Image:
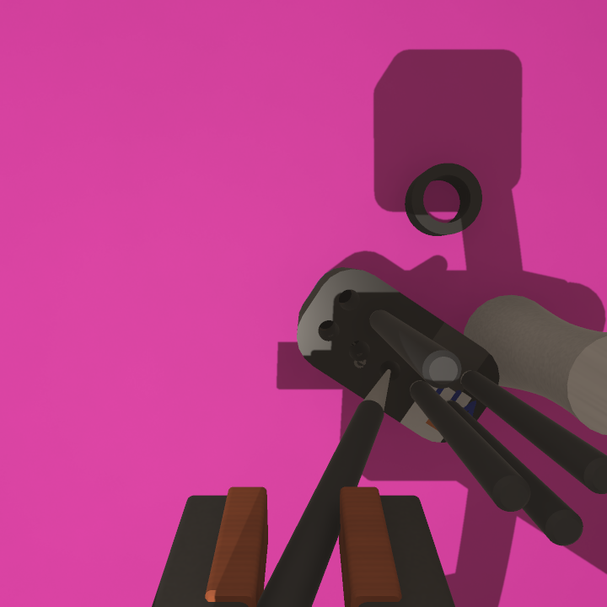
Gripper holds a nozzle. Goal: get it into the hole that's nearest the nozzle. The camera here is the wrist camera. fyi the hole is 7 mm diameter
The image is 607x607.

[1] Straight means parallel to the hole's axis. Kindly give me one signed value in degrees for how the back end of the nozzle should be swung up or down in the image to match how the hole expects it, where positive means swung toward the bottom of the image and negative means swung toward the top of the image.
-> -9°

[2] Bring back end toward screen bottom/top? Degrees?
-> Toward screen top, 9°

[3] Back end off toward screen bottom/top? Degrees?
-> Toward screen bottom, 9°

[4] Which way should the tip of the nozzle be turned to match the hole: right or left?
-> Left

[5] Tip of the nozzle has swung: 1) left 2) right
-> 2

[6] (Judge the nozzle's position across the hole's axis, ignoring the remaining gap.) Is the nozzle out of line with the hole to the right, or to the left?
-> left

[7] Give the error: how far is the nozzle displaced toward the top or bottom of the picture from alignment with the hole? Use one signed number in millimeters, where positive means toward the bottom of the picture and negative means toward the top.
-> -1.7 mm

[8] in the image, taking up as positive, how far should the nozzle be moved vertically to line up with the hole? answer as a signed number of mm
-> -1.7 mm

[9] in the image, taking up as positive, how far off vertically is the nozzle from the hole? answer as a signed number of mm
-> +1.7 mm
